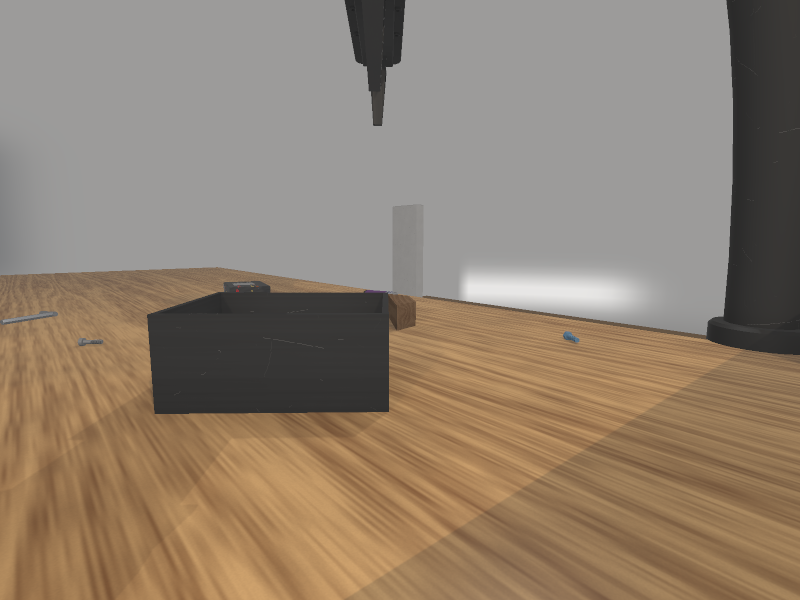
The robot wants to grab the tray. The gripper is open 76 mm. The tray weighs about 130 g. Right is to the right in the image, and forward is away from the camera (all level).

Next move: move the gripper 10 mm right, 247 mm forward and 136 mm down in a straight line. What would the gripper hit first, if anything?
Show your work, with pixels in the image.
Path of the gripper's tip: (376, 110) to (394, 277)
Height above the table: 188 mm to 52 mm
Nothing is in the way.
Answer: Nothing
